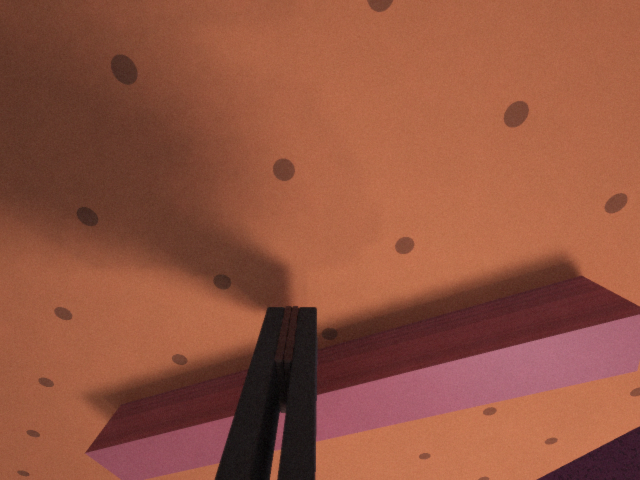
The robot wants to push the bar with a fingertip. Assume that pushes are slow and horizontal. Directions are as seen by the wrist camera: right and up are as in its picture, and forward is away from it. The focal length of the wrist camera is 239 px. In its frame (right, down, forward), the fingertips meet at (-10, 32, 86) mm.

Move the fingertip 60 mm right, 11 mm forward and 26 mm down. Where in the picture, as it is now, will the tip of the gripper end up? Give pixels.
(443, 382)

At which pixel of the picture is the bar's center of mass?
(328, 391)

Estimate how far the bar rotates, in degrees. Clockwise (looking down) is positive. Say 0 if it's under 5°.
15

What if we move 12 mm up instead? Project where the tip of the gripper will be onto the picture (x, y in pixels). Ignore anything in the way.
(293, 296)

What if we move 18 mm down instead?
(292, 379)
